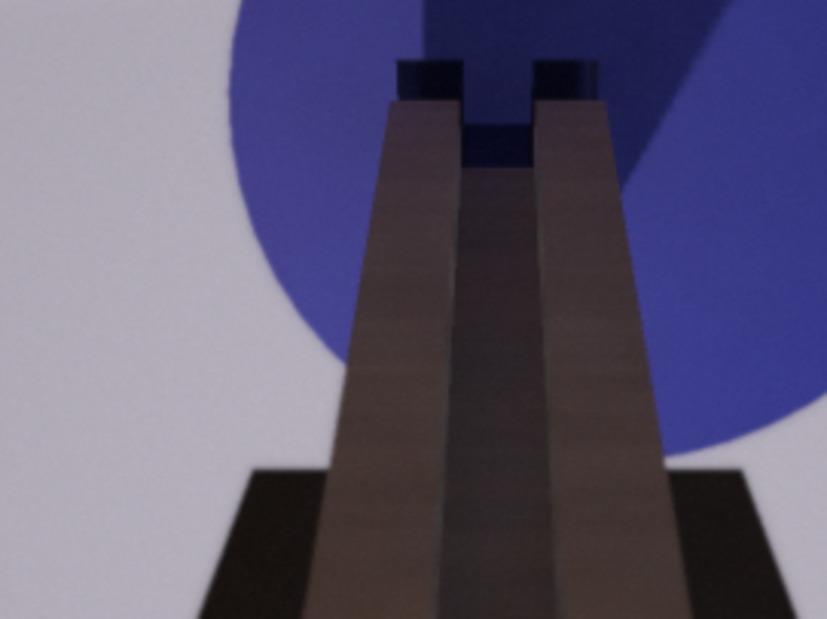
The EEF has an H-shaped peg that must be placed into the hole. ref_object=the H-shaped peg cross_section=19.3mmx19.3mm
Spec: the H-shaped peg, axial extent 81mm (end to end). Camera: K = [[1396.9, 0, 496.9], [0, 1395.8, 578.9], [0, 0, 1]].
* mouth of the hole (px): [497, 158]
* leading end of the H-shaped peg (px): [497, 201]
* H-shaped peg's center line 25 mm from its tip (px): [497, 330]
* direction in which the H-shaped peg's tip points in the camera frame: [0.00, -0.63, 0.78]
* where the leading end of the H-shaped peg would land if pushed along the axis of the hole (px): [497, 158]
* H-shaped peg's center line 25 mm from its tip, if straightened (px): [497, 330]

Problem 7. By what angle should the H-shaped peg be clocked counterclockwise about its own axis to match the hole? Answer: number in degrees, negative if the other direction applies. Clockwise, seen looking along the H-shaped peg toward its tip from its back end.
0.0
